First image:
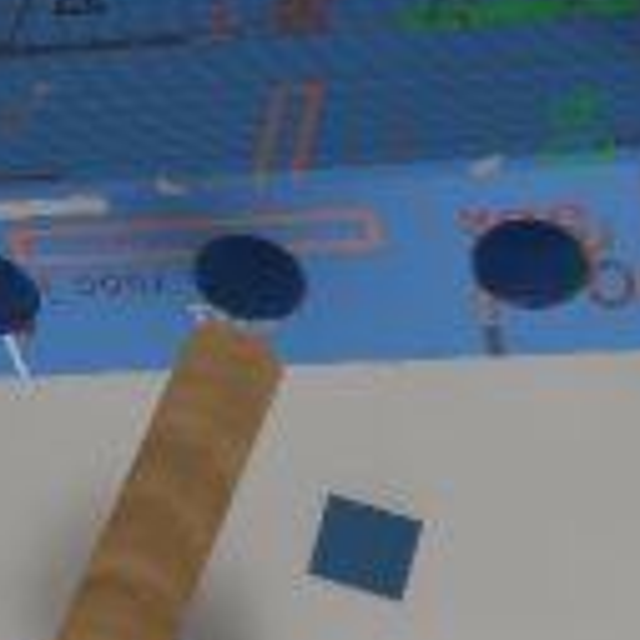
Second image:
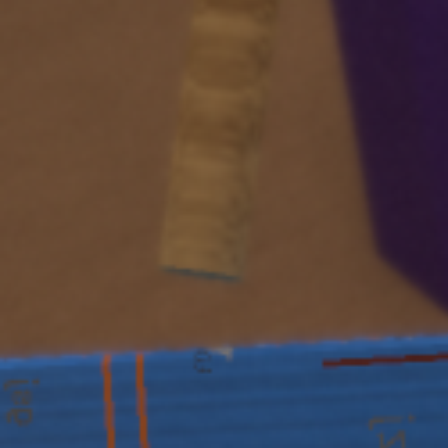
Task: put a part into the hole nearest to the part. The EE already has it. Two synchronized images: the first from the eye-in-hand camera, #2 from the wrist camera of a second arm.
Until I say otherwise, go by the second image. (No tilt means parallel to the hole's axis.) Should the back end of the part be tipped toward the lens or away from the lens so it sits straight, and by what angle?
Toward the lens, 3°
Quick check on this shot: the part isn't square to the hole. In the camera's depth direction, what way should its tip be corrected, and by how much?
Away from the camera, 3°
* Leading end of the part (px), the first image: (235, 356)
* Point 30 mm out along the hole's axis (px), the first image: (173, 584)
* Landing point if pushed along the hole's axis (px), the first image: (250, 295)
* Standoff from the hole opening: 6.5 mm
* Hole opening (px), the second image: (198, 348)
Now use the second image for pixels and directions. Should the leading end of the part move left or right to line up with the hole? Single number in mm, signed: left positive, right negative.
0.6
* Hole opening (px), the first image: (249, 279)
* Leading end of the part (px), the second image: (200, 274)
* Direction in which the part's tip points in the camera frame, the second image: [-0.12, 0.99, -0.06]
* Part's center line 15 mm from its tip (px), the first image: (167, 517)
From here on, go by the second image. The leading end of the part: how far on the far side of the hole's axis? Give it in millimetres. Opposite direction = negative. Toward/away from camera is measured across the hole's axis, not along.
1.4
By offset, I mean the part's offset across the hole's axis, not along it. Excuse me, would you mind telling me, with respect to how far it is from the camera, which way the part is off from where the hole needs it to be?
Too far from the camera
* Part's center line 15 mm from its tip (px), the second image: (223, 107)
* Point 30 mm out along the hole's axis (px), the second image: (176, 4)
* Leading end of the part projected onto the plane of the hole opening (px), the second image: (205, 348)
